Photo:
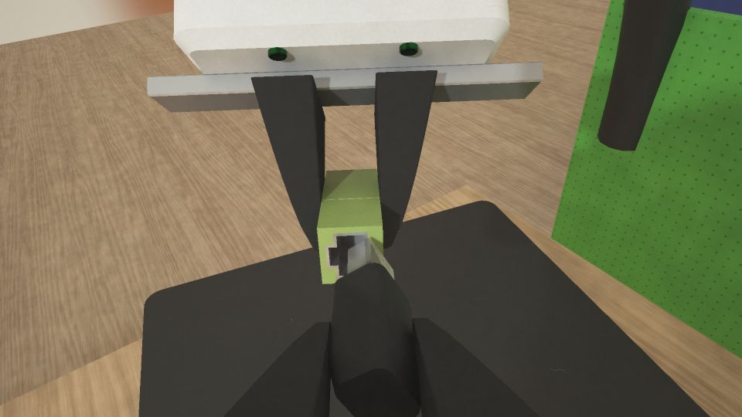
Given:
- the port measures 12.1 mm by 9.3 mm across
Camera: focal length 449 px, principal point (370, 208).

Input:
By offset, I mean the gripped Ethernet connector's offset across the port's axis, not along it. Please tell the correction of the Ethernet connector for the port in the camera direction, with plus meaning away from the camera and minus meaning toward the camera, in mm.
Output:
-0.8 mm

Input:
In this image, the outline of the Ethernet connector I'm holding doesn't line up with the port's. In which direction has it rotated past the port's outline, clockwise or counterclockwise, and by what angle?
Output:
Counterclockwise, 29°.

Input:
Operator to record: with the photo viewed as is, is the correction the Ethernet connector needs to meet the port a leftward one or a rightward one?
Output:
Leftward

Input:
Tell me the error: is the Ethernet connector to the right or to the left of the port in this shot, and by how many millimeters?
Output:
To the right, 5.0 millimeters

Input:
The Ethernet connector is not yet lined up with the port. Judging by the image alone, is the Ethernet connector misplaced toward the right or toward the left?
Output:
Toward the right
